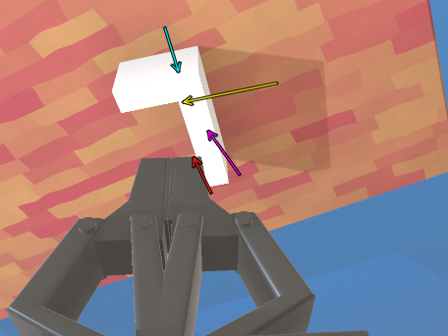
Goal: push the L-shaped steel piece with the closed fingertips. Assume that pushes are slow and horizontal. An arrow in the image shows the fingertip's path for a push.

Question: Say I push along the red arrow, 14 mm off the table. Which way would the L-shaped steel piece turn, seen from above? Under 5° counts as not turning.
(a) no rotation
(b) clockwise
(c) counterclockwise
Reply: a
